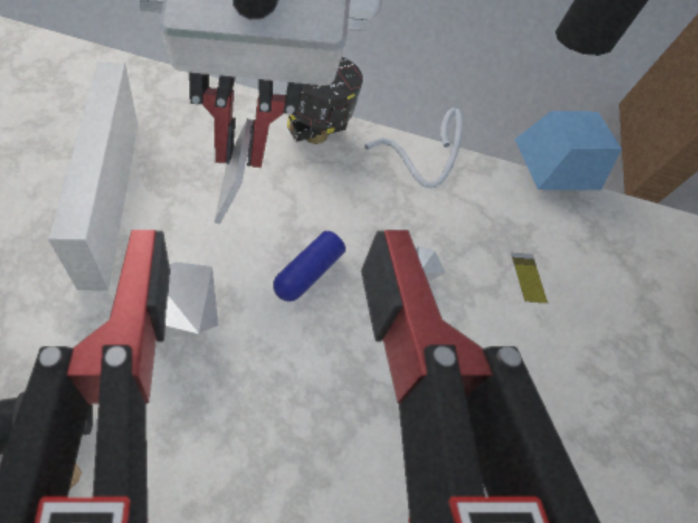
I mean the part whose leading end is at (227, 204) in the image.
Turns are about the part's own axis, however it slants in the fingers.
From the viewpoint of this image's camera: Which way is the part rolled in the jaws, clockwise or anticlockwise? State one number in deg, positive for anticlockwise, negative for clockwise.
-17
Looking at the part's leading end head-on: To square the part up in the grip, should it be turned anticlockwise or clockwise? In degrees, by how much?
Anticlockwise, 17°
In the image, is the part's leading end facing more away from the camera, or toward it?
Toward
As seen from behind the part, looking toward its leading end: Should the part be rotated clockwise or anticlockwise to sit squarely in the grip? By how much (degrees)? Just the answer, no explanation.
Clockwise, 17°
